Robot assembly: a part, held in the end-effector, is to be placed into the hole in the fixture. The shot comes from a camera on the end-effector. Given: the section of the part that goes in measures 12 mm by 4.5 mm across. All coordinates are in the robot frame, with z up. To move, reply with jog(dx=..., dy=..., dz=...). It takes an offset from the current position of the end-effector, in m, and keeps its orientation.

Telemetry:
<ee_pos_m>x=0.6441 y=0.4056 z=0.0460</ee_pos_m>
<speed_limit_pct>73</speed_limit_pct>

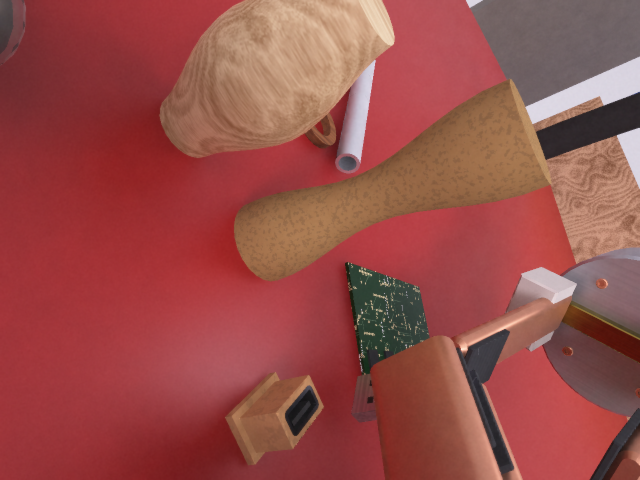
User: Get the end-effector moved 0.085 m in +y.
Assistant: jog(dx=0.0000, dy=0.0850, dz=0.0000)
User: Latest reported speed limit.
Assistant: 73%
